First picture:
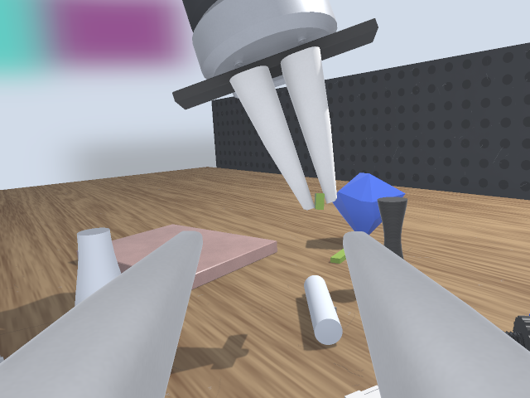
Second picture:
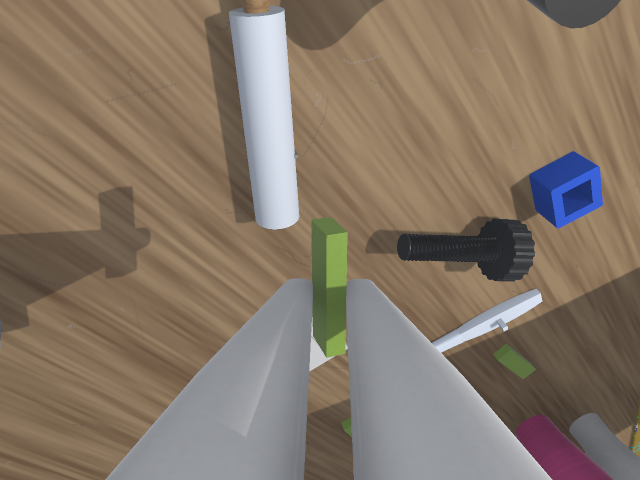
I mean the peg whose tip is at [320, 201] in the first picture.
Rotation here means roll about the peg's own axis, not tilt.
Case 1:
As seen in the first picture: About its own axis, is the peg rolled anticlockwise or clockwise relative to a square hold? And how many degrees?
21° clockwise

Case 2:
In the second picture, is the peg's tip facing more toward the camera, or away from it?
Away
